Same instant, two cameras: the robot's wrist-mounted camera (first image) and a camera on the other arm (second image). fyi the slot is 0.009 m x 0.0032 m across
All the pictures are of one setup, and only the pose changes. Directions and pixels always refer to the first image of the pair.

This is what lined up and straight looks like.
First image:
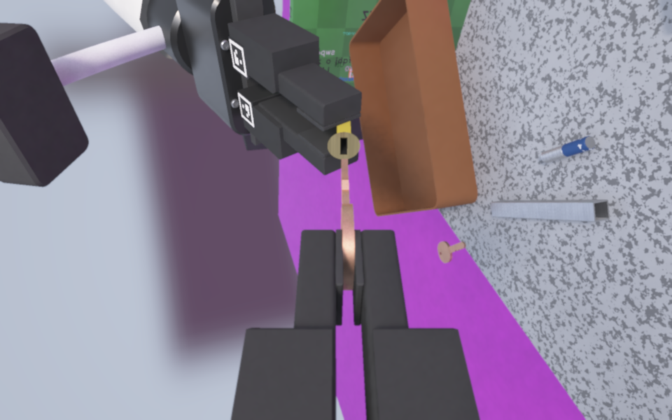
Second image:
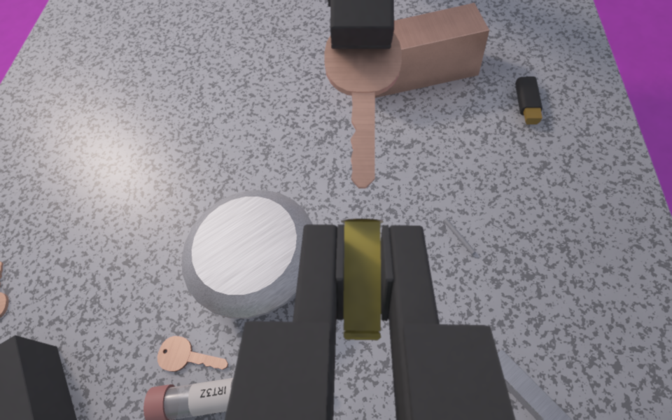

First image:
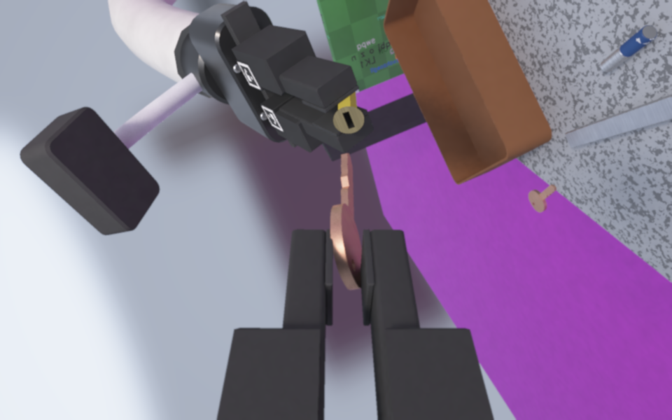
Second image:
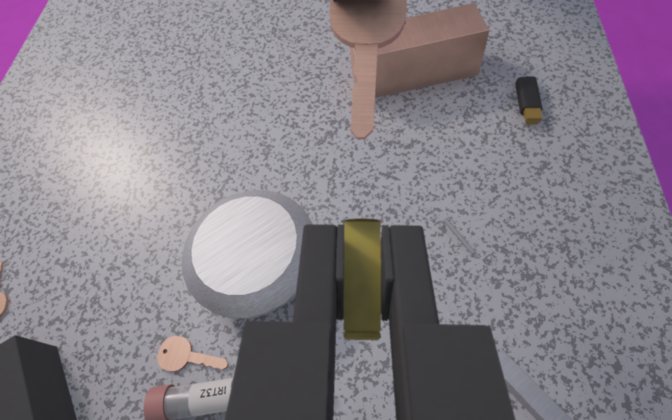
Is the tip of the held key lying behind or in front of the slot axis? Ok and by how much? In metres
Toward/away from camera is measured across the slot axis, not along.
0.000 m
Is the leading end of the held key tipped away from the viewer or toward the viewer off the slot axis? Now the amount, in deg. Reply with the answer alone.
Toward, 3°
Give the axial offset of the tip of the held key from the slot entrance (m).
0.029 m
